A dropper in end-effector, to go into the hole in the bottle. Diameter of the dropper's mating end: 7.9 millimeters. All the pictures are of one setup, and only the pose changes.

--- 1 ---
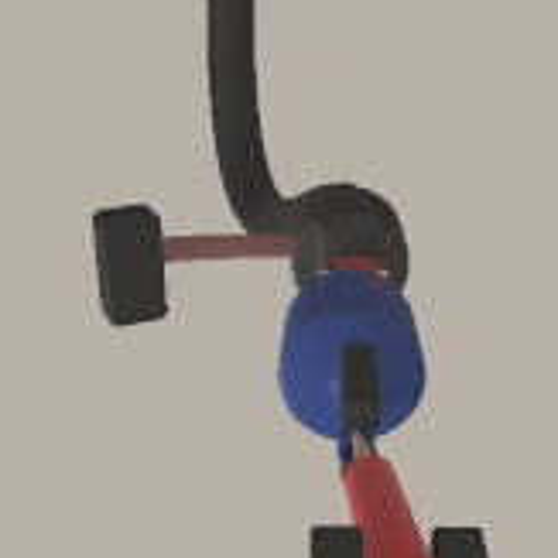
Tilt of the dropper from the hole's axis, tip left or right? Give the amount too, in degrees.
left, 4°

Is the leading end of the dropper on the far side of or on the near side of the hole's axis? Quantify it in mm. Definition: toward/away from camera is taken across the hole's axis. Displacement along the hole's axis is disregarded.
near side, 8 mm

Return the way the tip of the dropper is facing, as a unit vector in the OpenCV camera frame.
[-0.01, -0.19, 0.98]

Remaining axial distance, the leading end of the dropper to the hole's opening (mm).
0 mm

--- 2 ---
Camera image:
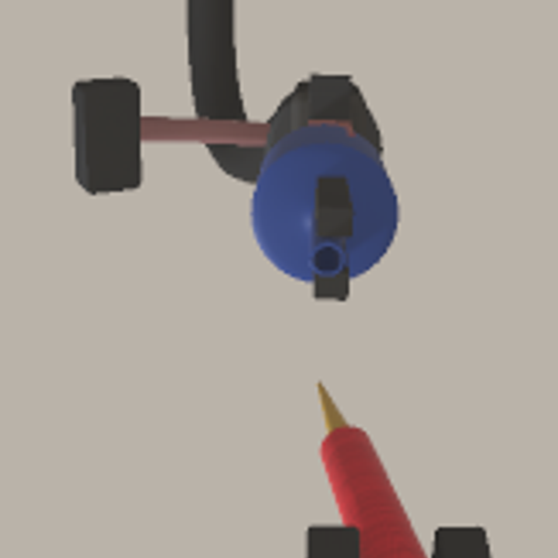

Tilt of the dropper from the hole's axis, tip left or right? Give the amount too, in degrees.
left, 8°

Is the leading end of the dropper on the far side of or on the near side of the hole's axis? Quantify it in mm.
far side, 33 mm

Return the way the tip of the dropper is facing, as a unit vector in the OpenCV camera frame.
[-0.13, -0.35, 0.93]

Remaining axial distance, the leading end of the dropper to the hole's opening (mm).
Hard to tell from this far: about 8 to 35 mm. A closer look would help.

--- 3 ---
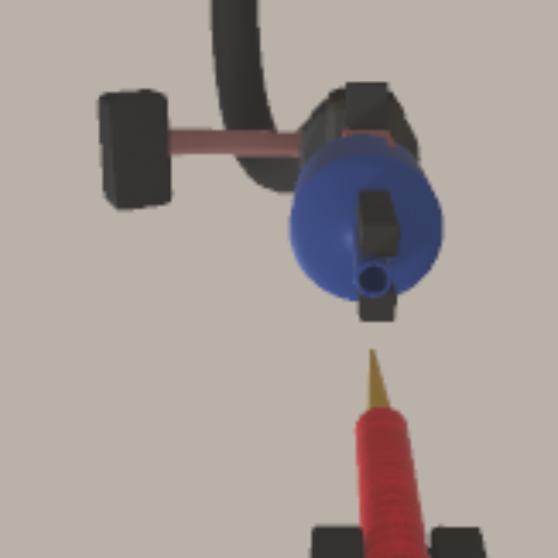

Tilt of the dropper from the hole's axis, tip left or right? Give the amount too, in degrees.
0°

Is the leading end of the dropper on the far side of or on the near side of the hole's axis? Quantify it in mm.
far side, 21 mm

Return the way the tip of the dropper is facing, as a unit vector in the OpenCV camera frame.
[0.03, -0.46, 0.89]

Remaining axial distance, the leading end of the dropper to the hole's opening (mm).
Hard to tell from this far: about 0 to 16 mm. A closer look would help.

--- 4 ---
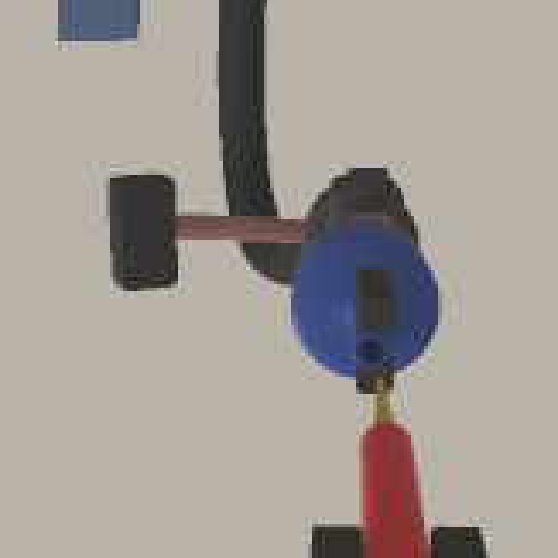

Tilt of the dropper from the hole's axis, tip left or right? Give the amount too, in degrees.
right, 1°

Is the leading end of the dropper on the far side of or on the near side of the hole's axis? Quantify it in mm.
far side, 8 mm

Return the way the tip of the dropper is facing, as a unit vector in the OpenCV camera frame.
[0.06, -0.37, 0.93]

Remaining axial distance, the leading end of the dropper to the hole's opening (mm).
Hard to tell from this far: about 0 to 14 mm. A closer look would help.

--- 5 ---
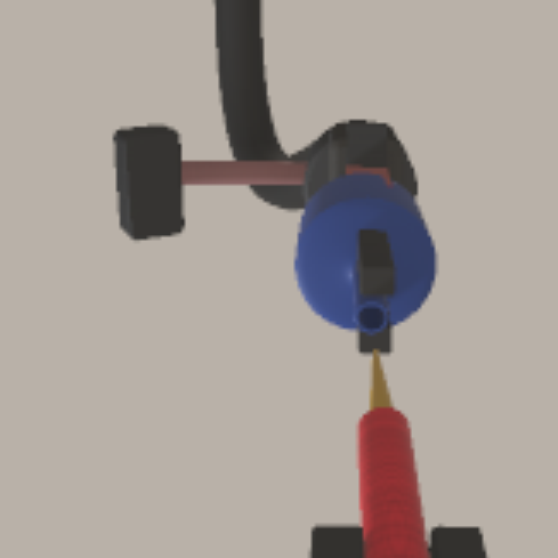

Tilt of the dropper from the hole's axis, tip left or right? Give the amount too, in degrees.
0°

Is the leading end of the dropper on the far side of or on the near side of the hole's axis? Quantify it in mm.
0 mm

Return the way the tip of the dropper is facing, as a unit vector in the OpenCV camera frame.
[0.04, -0.46, 0.89]

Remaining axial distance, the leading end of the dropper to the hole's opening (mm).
Hard to tell from this far: about 9 to 37 mm. A closer look would help.

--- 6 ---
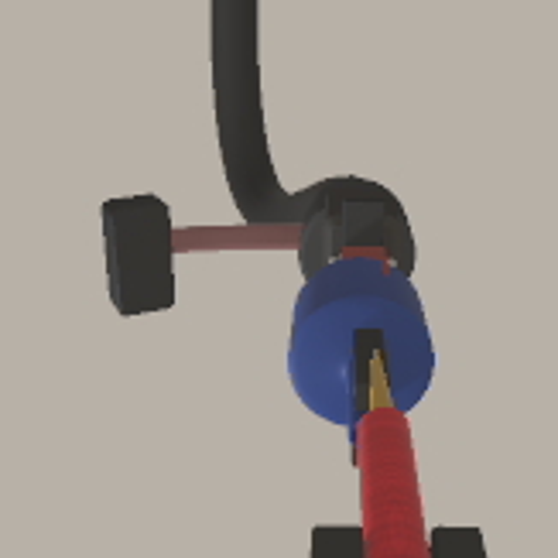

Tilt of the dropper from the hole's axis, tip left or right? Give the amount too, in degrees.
0°

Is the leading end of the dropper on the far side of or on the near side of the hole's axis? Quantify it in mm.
near side, 31 mm

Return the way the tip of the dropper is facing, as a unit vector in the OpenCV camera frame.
[0.04, -0.46, 0.89]

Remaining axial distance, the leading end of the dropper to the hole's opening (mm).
1 mm

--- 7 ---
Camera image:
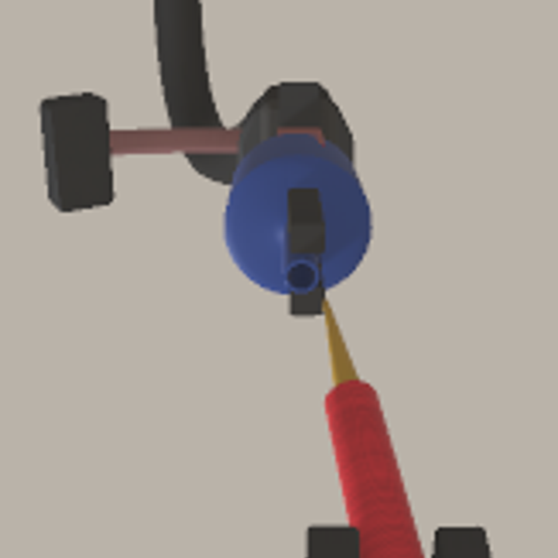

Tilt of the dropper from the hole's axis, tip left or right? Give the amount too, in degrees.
left, 4°

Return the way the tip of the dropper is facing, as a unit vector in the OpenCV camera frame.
[-0.11, -0.61, 0.78]

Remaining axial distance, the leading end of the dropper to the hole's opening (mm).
Hard to tell from this far: about 5 to 32 mm. A closer look would help.

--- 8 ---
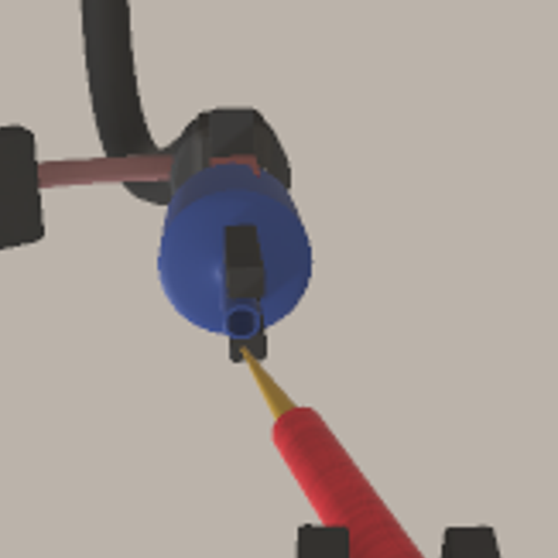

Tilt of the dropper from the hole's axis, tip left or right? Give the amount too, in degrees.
left, 14°

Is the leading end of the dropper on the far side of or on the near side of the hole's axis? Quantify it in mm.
far side, 5 mm

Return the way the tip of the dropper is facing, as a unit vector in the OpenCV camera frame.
[-0.35, -0.46, 0.81]

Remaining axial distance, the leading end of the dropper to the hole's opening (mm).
Hard to tell from this far: about 0 to 19 mm. A closer look would help.
